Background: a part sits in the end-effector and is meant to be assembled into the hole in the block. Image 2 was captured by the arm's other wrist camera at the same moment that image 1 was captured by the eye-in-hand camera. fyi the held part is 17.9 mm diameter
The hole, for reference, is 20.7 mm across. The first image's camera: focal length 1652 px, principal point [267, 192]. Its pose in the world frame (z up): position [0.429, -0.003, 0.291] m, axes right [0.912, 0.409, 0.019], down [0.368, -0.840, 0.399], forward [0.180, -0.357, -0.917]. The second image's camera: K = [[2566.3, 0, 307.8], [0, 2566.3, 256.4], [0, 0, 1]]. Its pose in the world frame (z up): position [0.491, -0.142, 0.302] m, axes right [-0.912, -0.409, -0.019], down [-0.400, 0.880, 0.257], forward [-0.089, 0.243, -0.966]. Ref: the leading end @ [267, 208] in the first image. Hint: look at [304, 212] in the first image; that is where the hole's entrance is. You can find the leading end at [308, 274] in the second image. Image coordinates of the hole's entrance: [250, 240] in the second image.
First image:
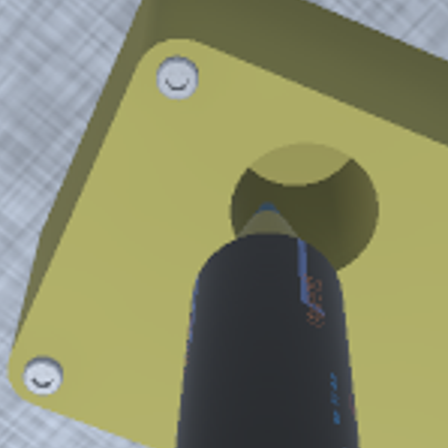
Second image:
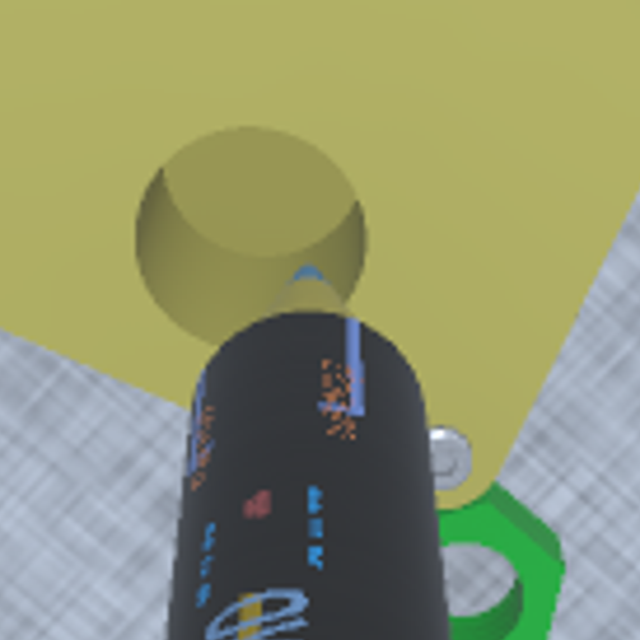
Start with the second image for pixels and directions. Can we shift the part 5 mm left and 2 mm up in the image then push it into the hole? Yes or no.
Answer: No. Swing the part's back end 4° up in the image, pivoting on its leading end. Then make that move, and slide it straight in.
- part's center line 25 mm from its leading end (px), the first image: [267, 277]
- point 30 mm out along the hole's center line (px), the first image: [314, 312]
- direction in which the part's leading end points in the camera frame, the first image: [0.00, -0.33, 0.94]
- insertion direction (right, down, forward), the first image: [-0.02, -0.40, 0.92]
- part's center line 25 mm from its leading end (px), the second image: [308, 381]
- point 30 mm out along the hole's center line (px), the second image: [234, 337]
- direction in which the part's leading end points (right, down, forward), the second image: [0.00, -0.33, 0.94]
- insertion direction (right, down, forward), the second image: [0.02, -0.26, 0.97]
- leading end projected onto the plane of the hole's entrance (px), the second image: [309, 264]
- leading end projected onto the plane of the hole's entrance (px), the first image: [267, 198]
